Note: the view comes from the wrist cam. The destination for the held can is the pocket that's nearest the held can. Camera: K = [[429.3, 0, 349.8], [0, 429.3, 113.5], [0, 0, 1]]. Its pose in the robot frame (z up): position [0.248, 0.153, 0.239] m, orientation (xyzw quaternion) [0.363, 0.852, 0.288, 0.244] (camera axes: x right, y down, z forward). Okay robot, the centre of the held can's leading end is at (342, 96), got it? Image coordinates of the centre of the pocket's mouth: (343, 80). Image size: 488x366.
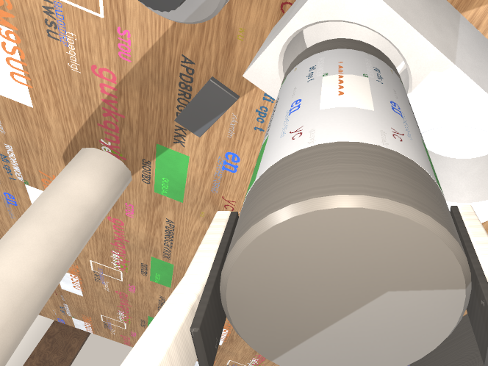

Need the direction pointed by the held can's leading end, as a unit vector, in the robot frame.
[0.37, 0.01, -0.93]
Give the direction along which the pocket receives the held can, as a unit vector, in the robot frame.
[0.00, 0.00, -1.00]
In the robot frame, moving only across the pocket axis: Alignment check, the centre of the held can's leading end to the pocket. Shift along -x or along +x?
+x
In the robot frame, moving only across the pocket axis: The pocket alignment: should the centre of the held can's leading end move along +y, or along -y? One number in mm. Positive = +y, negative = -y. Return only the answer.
-1
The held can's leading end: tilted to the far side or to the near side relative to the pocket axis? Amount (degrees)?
far side, 20.4°
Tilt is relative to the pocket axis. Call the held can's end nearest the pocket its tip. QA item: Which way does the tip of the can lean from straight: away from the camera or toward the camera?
The tip leans 20.4° away from the camera.
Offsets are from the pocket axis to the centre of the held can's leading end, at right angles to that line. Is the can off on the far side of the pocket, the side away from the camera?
No
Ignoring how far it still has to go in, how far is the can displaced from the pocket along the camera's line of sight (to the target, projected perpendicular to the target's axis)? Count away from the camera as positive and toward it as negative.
-1 mm
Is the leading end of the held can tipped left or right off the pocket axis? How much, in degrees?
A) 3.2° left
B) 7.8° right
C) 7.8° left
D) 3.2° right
C
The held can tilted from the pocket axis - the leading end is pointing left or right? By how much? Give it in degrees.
left, 7.8°
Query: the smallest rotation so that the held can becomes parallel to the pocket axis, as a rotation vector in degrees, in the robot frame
[-1, 22, 0]
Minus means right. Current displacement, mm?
-2 mm
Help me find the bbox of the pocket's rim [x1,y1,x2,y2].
[281, 23, 408, 127]
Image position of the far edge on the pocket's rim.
(329, 122)
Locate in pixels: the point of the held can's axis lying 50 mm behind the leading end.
(343, 142)
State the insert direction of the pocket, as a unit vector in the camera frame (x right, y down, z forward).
[0.21, -0.67, 0.72]
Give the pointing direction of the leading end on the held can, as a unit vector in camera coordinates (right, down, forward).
[-0.03, -0.43, 0.90]
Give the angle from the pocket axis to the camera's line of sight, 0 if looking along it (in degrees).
40.4°
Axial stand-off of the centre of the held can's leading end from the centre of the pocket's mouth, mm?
14 mm
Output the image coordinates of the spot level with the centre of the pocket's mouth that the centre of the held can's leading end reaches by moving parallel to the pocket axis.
(347, 80)
